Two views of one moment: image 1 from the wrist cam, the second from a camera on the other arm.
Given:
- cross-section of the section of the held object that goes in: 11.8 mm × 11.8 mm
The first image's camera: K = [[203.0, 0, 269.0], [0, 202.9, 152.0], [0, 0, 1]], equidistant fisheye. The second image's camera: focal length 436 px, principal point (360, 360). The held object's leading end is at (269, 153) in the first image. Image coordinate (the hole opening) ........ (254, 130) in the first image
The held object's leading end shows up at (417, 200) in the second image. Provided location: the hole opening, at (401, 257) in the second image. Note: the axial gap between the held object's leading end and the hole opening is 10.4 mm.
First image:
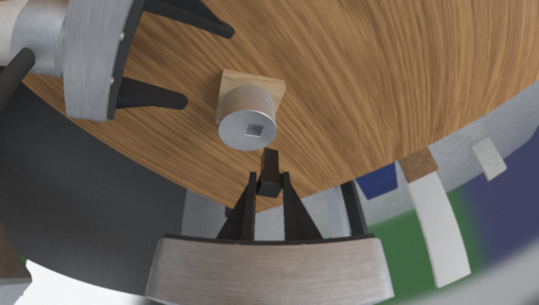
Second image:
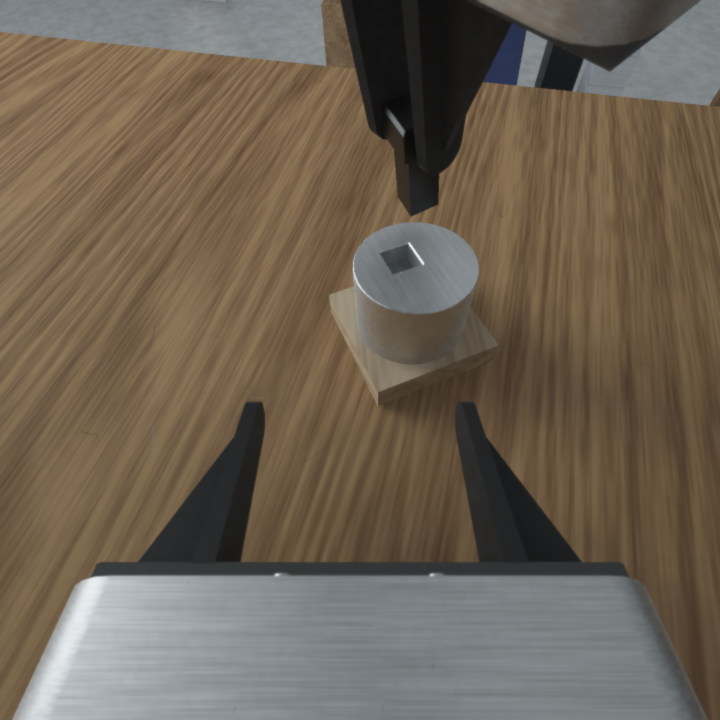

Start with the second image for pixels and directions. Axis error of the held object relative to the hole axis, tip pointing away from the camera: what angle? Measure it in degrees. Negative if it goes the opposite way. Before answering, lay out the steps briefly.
Tip at (417, 200)
20 mm back along its center line: (416, 159)
If it were straight, that would be at (422, 152)
The difference has a component of 6.0 px closer to the camera
At about 1.68 px/mm, that's 6.0 / 1.68 = 3.6 mm
Its tail end leans asin(3.6 / 20) = 10° that way, so its tip points farther from the camera
Answer: 10

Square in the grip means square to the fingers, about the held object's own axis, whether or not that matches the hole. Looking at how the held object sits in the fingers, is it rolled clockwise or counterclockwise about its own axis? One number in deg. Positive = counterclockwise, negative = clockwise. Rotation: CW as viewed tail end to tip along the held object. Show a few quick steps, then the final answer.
Across its tip, its midline runs from (404, 206) to (431, 194)
Square in the fingers, that would run from (406, 209) to (428, 191)
So it's rolled about 16° clockwise
Answer: -16

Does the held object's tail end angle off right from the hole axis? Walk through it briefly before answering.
Tip at (417, 200)
20 mm back along its center line: (416, 159)
If it were straight, that would be at (422, 152)
The difference has a component of 5.0 px left
At about 2.85 px/mm, that's 5.0 / 2.85 = 1.8 mm
Its tail end leans asin(1.8 / 20) = 5° that way, so its tip points right
Answer: No

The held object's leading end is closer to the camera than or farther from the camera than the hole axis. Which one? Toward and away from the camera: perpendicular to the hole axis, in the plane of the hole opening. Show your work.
The second image: tip at (417, 200), hole at (401, 257)
The first image: tip at (269, 153), hole at (254, 130)
Let g be the gap along the axis, d the offset away from the second image's camera, and s the offset to the right in the second image
s ≈ 4.6 mm
In the second image it looks 22.3 mm out along the axis: 0.72 g + 0.7 d - 0.01 s = 22.3
In the first image it looks 12.3 mm across the axis (right is positive): 0.73 d - 0.69 s = 12.3
Solving: g = 10.4 mm, d = 21.2 mm
Answer: Farther

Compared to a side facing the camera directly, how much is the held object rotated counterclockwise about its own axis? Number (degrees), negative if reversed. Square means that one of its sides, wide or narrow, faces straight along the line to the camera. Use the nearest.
26
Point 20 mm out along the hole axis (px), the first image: (254, 149)
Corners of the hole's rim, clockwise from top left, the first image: (248, 124), (264, 126), (260, 136), (245, 134)
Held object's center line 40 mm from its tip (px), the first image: (269, 191)
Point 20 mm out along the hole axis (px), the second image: (403, 215)
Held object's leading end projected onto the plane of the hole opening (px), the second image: (415, 221)
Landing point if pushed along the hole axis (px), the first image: (268, 144)

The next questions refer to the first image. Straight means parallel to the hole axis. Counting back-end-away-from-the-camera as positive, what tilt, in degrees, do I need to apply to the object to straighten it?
11 degrees

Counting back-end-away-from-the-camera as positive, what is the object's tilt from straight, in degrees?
-11 degrees
